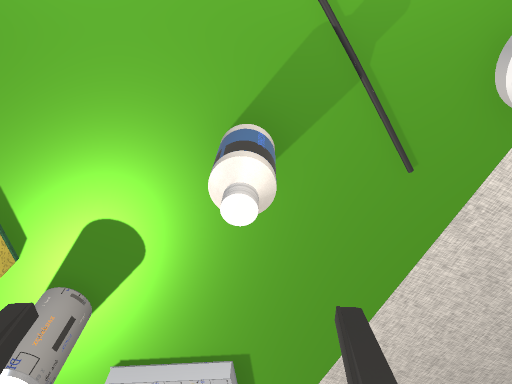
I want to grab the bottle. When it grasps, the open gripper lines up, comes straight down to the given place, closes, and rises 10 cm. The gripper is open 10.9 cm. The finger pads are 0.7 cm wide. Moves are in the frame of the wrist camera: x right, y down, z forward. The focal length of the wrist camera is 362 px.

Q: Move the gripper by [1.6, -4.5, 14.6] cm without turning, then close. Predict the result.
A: It's held firmly, and lifts cleanly.

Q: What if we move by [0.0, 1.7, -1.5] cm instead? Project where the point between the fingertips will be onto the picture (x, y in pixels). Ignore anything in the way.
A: [174, 379]

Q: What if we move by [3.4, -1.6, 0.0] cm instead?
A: [277, 265]

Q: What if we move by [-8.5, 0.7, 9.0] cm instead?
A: [73, 274]

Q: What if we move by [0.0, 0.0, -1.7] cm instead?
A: [173, 328]

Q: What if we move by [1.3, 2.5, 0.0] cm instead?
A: [218, 380]

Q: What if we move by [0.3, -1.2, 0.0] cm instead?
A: [193, 278]

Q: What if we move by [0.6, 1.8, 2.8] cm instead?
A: [210, 330]

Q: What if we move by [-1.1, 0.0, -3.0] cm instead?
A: [121, 346]
